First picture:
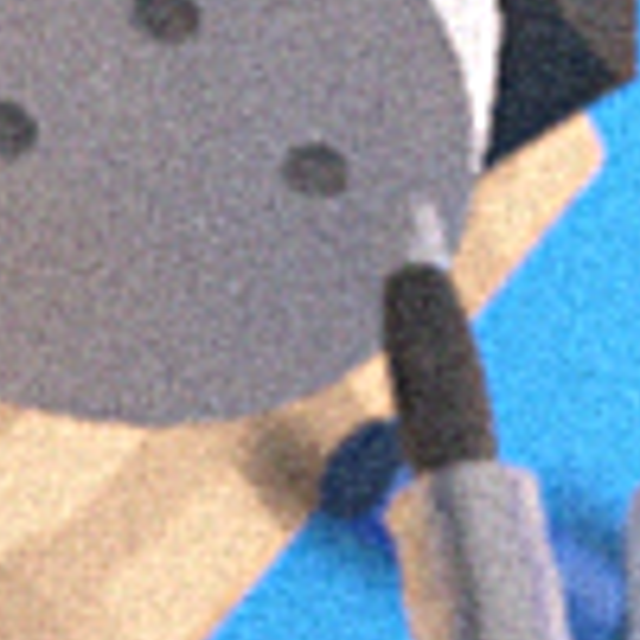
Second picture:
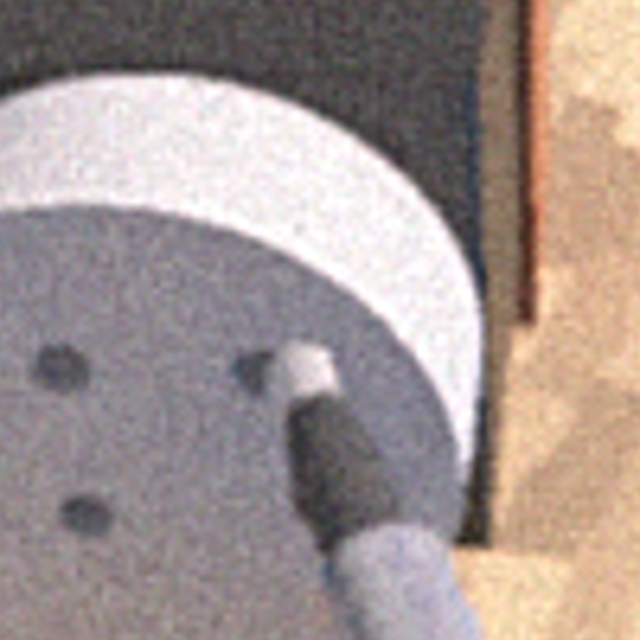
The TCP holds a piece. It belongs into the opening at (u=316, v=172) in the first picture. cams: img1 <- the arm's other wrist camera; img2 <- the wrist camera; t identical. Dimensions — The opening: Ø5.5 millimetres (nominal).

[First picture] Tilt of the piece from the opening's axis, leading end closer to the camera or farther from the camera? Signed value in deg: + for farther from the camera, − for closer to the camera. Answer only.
-14
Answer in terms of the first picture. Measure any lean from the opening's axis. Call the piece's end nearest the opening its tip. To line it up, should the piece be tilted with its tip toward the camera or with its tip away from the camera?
Tilt it 14° with its tip away from the camera.
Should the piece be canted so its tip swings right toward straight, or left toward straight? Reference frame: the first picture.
Right
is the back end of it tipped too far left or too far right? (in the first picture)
right
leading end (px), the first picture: [402, 215]
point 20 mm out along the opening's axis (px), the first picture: [274, 328]
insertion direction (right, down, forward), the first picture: [0.01, -0.53, 0.85]
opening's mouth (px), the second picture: [261, 374]
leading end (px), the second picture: [296, 368]
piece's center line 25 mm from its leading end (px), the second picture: [380, 577]
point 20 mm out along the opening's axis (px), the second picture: [217, 545]
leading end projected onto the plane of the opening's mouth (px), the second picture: [307, 320]
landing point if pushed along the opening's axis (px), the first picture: [410, 172]
